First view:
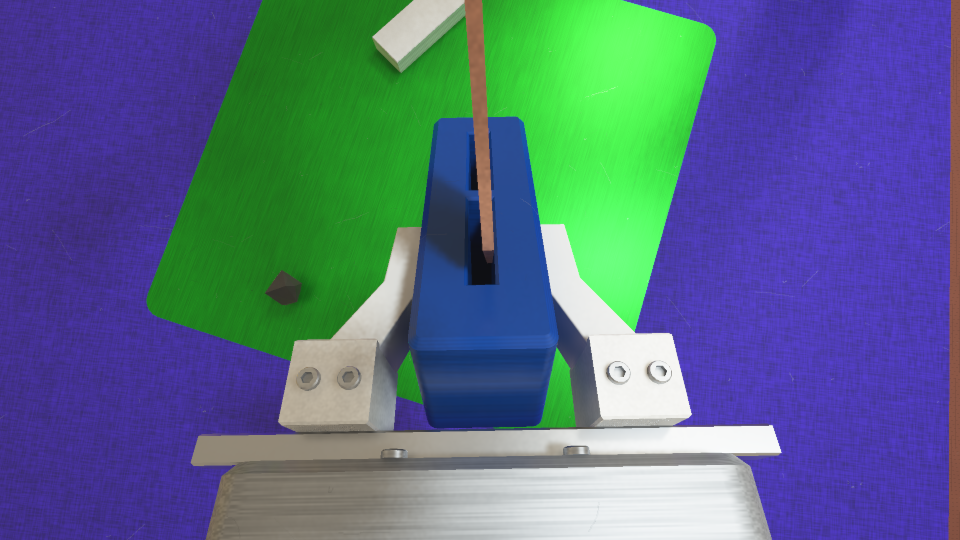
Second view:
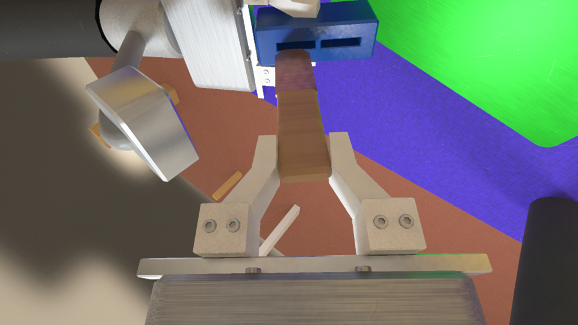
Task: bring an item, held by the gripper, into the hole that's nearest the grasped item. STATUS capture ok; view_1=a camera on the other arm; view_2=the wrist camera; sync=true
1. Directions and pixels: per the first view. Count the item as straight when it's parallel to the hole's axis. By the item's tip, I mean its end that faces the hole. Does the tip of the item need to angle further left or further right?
Further left

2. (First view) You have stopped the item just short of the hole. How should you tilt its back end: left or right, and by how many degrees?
Right, 2°

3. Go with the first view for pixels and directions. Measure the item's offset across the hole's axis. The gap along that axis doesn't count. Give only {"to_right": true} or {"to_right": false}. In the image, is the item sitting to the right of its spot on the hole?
{"to_right": true}

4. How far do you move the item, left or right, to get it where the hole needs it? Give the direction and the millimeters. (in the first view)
2 mm left

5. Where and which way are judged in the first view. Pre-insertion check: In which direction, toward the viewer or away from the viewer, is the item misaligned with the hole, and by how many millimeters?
Toward the viewer, 3 mm

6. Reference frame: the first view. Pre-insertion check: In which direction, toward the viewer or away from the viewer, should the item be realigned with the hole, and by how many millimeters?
Away from the viewer, 3 mm

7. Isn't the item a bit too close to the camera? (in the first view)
Yes

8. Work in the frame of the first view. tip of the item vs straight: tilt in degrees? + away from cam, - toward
-2°

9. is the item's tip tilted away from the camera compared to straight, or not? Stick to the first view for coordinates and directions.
no

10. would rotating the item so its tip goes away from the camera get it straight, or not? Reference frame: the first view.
yes
